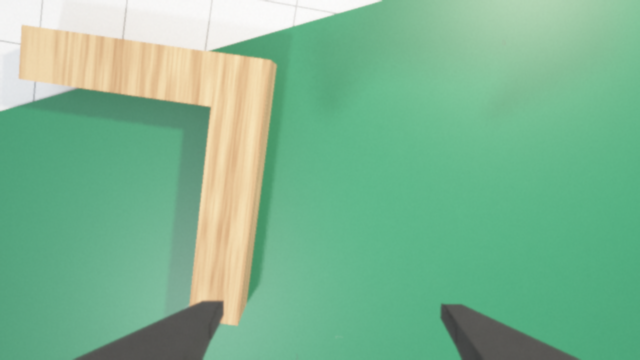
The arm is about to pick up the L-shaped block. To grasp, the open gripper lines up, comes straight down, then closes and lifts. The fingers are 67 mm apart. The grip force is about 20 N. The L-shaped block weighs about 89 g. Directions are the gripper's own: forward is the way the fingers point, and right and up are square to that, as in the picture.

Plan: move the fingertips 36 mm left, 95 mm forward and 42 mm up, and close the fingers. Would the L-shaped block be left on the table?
No.
